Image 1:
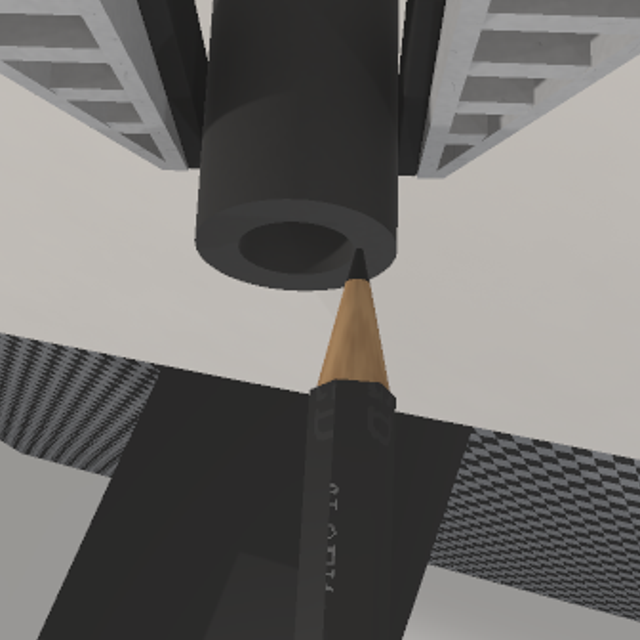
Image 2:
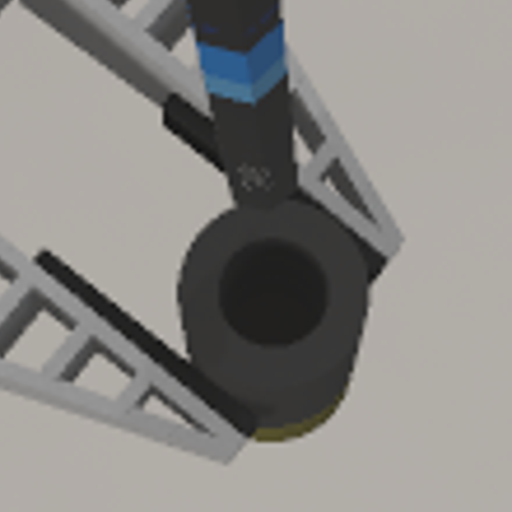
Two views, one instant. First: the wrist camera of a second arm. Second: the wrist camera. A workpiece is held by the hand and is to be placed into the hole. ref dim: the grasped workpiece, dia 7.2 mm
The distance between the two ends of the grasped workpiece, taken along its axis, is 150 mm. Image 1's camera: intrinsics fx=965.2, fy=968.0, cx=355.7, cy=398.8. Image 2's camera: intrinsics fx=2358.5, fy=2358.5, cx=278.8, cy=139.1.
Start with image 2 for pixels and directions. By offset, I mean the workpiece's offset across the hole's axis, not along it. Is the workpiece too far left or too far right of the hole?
left

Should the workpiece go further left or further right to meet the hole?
right

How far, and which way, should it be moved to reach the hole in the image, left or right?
0.7 mm right

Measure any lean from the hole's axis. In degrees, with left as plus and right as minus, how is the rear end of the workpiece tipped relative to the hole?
+2°

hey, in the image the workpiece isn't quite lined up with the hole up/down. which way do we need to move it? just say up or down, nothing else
down

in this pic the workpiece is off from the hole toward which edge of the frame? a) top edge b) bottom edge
a
